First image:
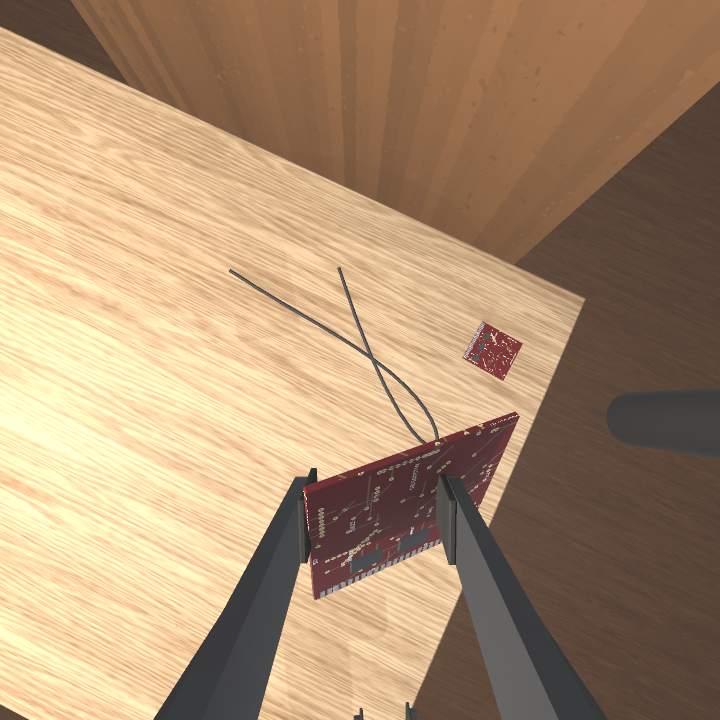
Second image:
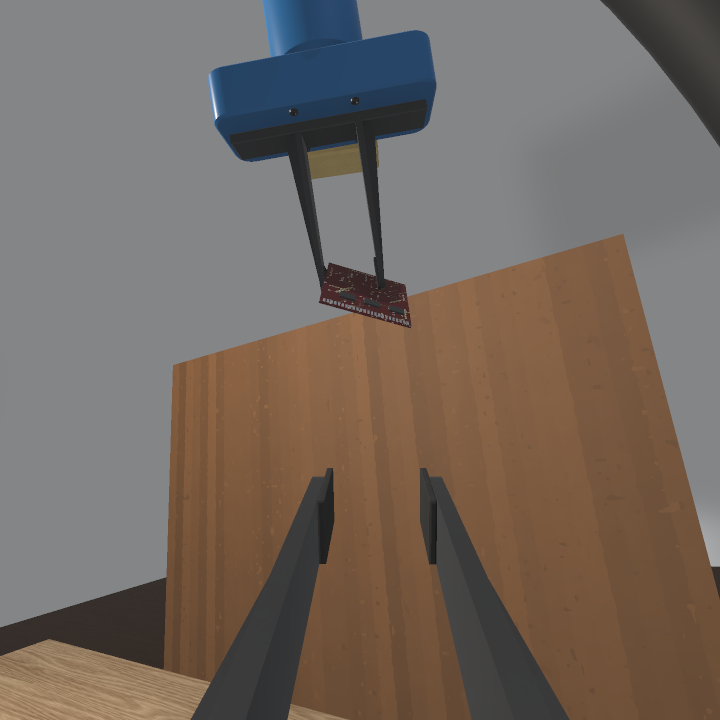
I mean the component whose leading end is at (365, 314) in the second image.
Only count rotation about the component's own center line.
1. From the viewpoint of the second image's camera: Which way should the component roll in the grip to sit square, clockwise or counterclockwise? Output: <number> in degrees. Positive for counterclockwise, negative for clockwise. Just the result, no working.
+25

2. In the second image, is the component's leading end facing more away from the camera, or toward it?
Toward

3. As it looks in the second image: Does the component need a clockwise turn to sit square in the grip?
No
